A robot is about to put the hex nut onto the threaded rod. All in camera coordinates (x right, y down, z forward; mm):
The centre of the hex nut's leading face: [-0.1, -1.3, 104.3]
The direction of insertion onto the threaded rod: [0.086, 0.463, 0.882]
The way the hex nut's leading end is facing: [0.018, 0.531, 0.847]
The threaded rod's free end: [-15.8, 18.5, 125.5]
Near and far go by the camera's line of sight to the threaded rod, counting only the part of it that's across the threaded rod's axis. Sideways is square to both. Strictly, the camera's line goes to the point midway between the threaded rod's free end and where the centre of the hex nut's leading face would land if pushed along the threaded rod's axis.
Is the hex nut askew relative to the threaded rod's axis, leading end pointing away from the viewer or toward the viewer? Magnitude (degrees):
toward, 3°
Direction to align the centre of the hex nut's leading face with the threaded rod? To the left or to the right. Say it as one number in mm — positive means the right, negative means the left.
-19.6
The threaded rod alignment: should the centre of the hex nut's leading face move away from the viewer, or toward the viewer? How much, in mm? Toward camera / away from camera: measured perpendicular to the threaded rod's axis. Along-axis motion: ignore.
toward, 1.0 mm
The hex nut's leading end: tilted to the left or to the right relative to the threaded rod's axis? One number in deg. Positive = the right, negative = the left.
-5
